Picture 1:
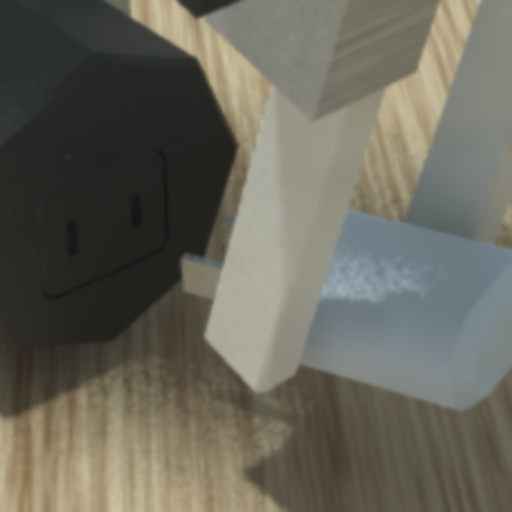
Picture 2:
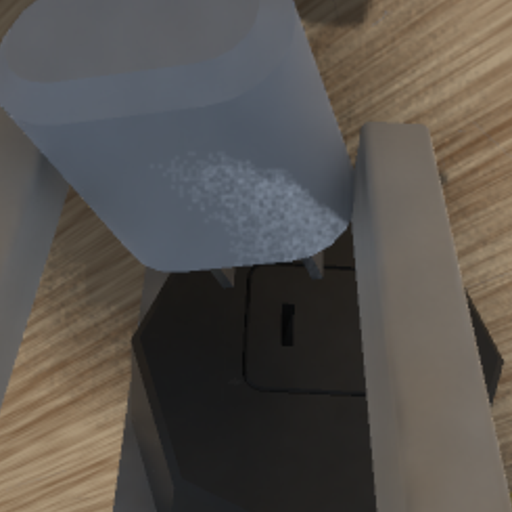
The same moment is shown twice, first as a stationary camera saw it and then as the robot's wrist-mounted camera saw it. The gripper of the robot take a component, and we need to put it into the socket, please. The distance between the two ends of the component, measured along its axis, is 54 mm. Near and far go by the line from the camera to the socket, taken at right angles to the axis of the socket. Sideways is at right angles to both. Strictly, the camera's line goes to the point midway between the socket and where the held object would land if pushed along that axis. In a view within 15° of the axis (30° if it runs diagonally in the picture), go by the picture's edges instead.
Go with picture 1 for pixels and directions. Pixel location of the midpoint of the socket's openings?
(104, 224)

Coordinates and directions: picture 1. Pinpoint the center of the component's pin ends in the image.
(203, 252)

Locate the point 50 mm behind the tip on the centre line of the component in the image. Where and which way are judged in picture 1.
(485, 328)

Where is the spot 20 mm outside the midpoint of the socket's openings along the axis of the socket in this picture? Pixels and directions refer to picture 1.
(177, 279)

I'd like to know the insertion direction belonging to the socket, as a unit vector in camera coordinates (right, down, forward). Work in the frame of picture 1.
[-0.61, -0.37, 0.70]

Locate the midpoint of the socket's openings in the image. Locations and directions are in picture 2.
(329, 327)

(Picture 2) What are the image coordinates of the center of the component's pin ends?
(274, 263)

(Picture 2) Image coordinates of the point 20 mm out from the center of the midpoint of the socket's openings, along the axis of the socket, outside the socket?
(353, 263)

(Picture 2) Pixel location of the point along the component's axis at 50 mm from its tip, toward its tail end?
(146, 49)

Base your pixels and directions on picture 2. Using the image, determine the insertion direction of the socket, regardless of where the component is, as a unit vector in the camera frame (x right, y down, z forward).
[-0.17, 0.64, 0.75]

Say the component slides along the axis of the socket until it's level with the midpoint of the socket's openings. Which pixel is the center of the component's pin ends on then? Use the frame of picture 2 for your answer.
(263, 306)

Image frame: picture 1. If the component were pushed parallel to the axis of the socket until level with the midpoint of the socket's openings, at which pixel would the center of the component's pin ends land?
(154, 216)

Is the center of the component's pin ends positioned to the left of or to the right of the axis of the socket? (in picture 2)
Left

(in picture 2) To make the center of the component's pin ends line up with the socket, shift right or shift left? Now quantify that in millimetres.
Right, 10.4 mm

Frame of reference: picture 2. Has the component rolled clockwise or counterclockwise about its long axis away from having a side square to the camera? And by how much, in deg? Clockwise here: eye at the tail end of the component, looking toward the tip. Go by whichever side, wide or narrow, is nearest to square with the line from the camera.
Clockwise, 30°

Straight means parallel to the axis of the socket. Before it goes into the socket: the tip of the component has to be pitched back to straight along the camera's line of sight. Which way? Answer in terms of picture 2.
Toward the lens

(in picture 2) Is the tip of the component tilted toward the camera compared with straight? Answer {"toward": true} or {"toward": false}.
{"toward": false}

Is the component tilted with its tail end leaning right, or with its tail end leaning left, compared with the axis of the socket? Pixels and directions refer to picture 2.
Left

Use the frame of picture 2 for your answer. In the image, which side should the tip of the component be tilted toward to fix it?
Left

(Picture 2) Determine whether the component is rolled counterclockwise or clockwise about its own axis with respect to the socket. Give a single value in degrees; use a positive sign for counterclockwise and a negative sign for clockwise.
0
